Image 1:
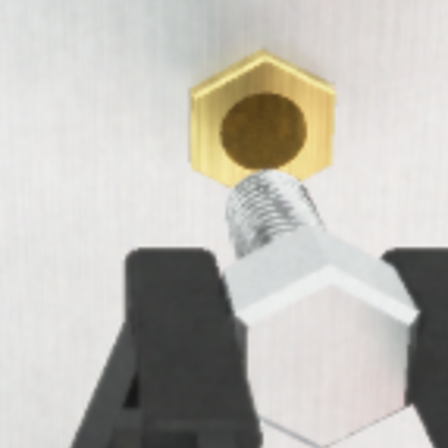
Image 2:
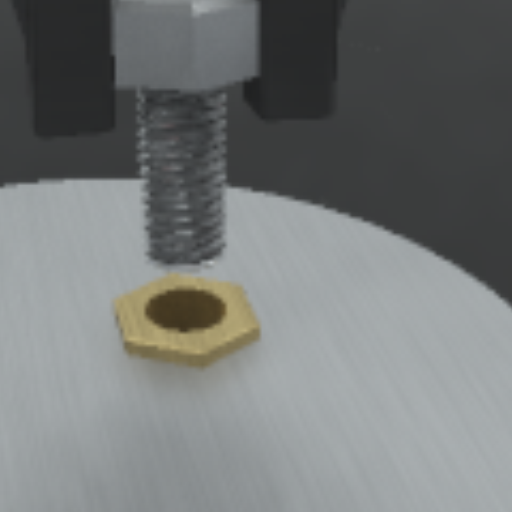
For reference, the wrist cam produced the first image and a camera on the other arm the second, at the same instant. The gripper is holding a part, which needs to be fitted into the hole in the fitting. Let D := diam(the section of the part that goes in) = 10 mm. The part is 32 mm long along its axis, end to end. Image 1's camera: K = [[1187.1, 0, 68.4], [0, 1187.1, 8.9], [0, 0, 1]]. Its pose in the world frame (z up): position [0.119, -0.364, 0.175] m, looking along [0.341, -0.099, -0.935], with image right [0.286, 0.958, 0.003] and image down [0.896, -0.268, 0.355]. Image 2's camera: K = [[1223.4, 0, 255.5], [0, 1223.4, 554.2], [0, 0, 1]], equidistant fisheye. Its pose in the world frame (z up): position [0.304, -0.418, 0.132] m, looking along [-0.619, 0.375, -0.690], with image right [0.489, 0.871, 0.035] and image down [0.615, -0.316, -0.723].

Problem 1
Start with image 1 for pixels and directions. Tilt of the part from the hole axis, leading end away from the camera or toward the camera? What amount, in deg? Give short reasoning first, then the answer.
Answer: If it were straight, the part would be seen about 32° from end-on
It's seen about 26° from end-on
Its tail end leans 32 - 26 = 6° toward the camera, so its leading end points away from the camera
=> Away, 6°
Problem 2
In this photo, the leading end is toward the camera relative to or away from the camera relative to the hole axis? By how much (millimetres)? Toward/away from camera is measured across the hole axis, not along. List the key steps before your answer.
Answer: Image 1: leading end at [267, 209], hole at [263, 132]
Image 2: leading end at [184, 255], hole at [185, 309]
Let g be the gap along the axis, d the offset away from image 1's camera, and s the offset to the right in image 1
s ≈ -2.3 mm
In image 1 it looks 8.2 mm out along the axis: 0.47 g + 0.88 d + 0.01 s = 8.2
In image 2 it looks 6.4 mm out along the axis: 0.85 g - 0.47 d + 0.26 s = 6.4
Solving: g = 10.3 mm, d = 3.8 mm
=> Away, 3.8 mm
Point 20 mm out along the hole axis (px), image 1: [294, 220]
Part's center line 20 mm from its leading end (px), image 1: [300, 296]
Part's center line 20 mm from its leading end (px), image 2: [180, 94]
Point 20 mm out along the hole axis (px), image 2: [186, 167]
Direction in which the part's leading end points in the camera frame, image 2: [0.00, 0.79, 0.61]
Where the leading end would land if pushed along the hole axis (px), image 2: [184, 328]
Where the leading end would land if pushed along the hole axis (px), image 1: [253, 164]
